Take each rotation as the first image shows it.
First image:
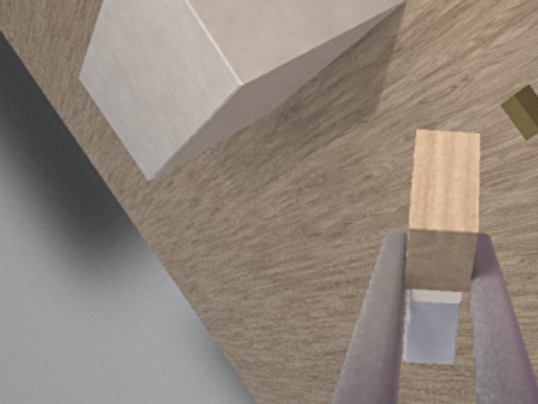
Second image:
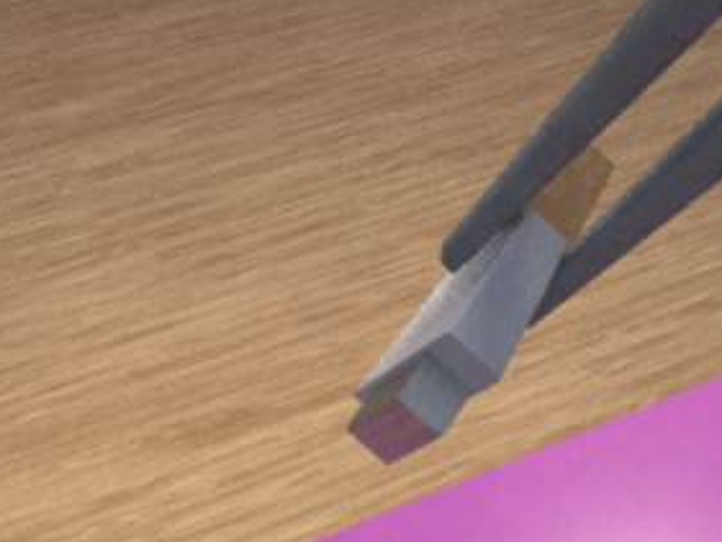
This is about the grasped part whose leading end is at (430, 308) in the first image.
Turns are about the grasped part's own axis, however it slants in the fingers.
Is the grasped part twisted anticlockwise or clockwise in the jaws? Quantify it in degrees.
3° clockwise
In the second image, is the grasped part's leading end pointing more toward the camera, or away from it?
toward
